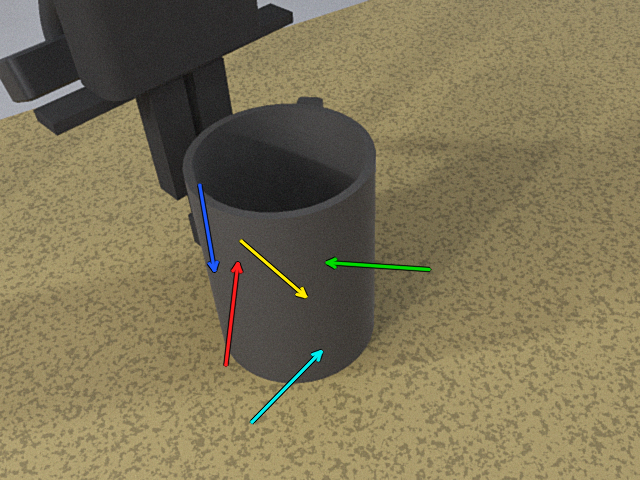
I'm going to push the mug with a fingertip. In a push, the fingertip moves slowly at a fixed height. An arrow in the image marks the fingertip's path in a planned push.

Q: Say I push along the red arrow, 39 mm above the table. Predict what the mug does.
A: It slides, and turns clockwise by about 35° (seen from above).
